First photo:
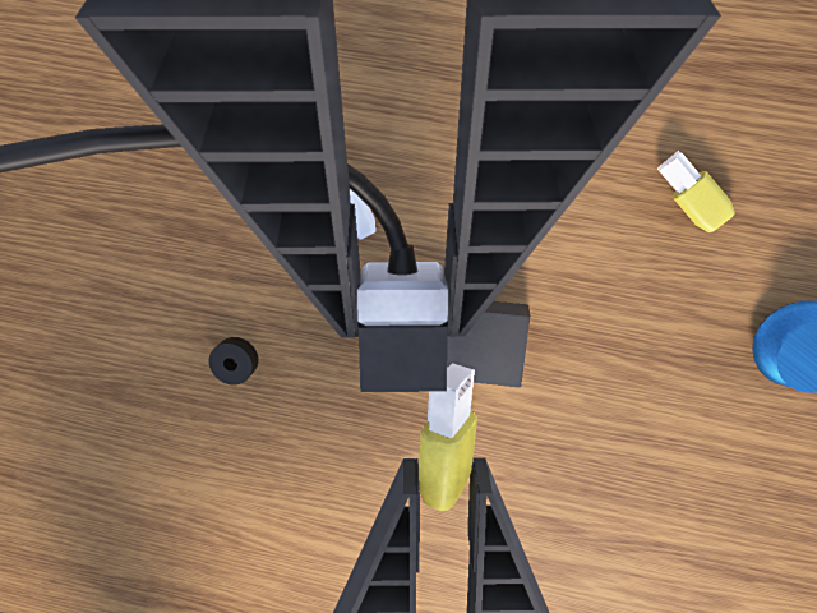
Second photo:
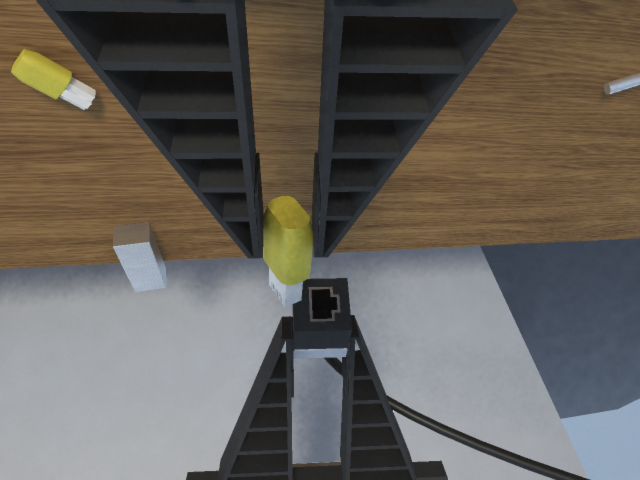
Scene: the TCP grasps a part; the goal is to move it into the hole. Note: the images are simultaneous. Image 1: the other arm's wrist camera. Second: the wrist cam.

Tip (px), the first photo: [453, 376]
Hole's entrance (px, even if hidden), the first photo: [403, 373]
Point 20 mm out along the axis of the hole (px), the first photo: [404, 444]
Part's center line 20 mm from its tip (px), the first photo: [448, 438]
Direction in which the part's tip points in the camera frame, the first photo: [0.04, -0.89, -0.45]
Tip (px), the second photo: [284, 292]
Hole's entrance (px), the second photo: [321, 303]
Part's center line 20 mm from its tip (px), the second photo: [286, 255]
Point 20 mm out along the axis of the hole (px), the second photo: [324, 275]
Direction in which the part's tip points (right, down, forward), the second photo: [-0.08, 0.68, 0.73]
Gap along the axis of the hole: 2 mm
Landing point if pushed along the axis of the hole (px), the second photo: [285, 295]
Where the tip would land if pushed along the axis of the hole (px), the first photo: [453, 367]
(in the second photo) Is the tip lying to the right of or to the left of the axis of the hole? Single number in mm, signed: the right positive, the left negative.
-13
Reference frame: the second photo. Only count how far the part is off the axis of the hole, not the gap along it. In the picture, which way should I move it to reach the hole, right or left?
right
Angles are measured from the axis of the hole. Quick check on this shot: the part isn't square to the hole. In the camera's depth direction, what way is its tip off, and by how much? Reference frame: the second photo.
Toward the camera, 9°
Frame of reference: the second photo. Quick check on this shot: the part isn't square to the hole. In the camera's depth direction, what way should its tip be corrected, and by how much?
Away from the camera, 9°
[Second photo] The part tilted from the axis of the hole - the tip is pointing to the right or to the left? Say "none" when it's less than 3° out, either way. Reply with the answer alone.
none
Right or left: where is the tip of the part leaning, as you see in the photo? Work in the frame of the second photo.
left
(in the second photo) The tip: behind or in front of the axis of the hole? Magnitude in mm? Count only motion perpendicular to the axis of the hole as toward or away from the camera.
3 mm behind
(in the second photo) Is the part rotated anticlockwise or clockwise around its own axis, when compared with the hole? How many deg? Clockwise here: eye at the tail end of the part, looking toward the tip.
29° anticlockwise
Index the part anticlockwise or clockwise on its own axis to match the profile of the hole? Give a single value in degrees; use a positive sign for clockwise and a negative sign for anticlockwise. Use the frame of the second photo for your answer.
29
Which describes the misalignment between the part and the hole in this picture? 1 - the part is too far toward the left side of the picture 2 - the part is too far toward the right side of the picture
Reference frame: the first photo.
2
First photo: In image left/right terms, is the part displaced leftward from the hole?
No
